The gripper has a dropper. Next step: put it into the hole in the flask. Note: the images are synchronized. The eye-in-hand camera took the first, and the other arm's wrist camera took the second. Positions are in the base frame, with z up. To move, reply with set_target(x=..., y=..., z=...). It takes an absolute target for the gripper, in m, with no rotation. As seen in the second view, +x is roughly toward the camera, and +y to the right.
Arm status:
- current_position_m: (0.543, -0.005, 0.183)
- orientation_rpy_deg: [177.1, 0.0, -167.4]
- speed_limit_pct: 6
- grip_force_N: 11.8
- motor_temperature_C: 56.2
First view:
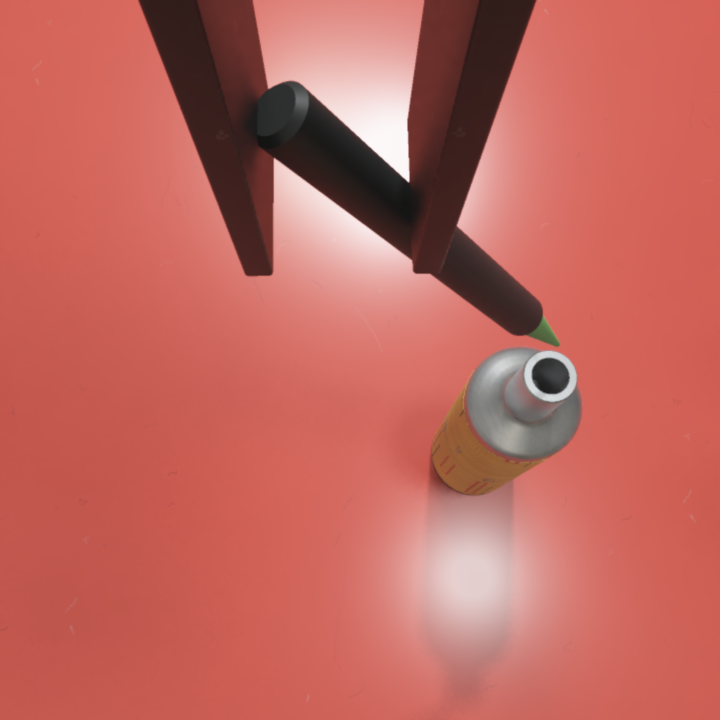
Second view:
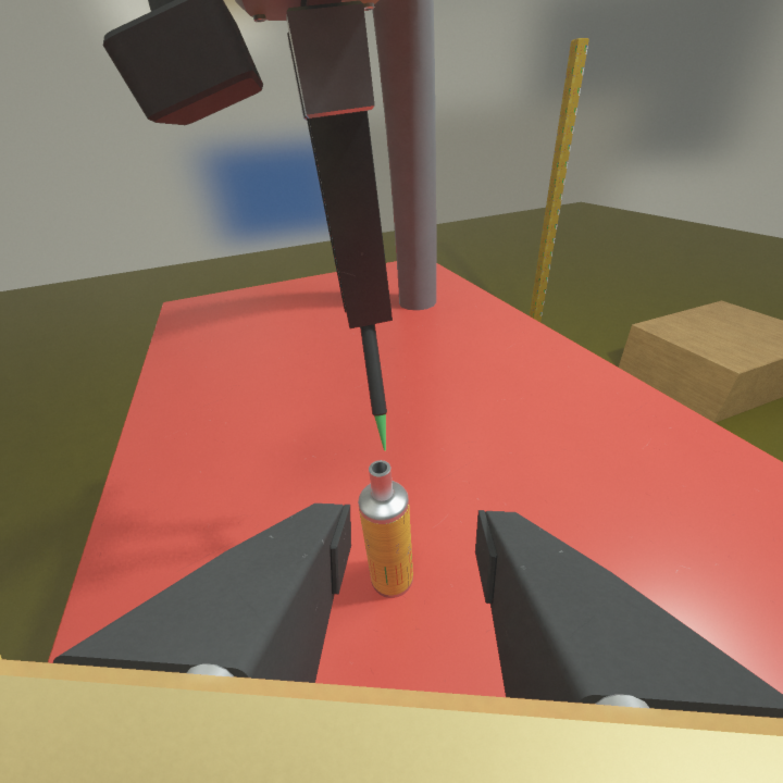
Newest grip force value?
11.8 N

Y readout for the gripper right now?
-0.005 m
